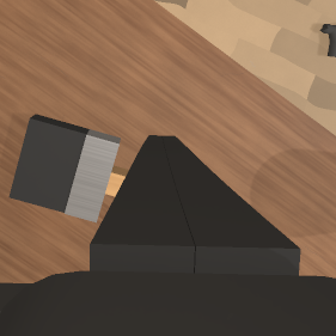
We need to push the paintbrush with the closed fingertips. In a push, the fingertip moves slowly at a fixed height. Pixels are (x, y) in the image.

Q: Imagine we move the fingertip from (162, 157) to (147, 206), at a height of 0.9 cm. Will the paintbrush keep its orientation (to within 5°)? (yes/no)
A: no
